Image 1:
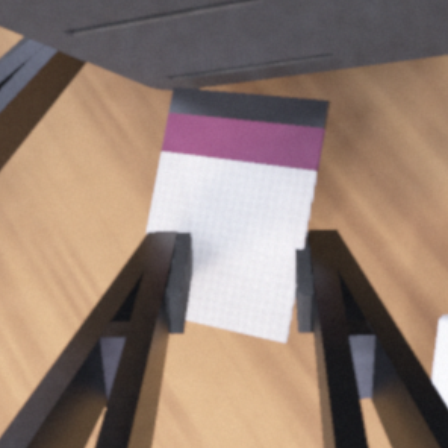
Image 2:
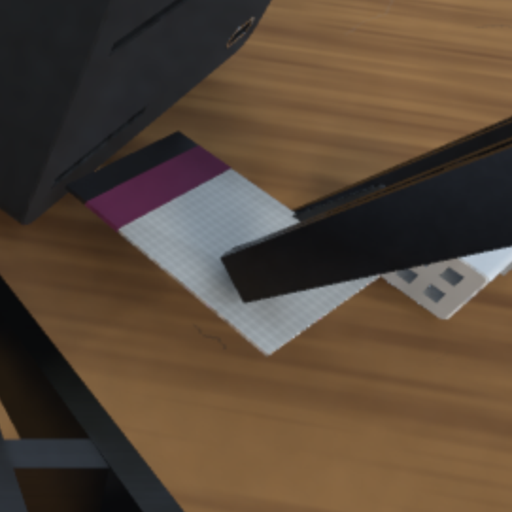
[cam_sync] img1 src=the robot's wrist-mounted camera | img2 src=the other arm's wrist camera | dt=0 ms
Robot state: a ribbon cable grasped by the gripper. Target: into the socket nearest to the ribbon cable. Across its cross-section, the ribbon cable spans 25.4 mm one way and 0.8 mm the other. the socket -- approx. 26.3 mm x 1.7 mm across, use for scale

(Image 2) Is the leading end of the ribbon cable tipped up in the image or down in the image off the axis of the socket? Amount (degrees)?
Up, 5 degrees

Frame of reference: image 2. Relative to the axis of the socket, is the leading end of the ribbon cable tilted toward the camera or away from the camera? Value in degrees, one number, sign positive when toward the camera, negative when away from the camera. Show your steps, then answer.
If it were straight, the ribbon cable would be seen about 79° from end-on
It's seen about 69° from end-on
Its rear end leans 79 - 69 = 10° toward the camera, so its leading end points away from the camera
=> -10

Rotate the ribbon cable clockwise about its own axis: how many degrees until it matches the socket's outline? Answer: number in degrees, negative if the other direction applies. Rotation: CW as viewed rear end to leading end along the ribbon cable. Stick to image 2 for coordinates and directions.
0

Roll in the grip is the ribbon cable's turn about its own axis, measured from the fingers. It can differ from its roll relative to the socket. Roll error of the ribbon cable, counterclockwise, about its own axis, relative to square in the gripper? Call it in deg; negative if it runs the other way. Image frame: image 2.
25
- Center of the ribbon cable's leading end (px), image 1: (248, 93)
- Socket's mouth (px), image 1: (248, 67)
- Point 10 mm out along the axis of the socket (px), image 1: (248, 135)
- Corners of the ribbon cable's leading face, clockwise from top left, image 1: (174, 87), (326, 100), (328, 101), (177, 88)
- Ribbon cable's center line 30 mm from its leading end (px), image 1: (210, 298)
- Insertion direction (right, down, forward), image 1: [-0.01, -1.00, 0.09]
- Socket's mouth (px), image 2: (102, 144)
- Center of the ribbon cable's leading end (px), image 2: (123, 158)
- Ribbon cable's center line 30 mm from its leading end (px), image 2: (300, 293)
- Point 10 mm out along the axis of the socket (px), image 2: (159, 180)
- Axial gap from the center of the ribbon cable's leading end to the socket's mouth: 3.9 mm
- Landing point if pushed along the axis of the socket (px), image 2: (101, 144)
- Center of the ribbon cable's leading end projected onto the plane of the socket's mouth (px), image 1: (248, 67)
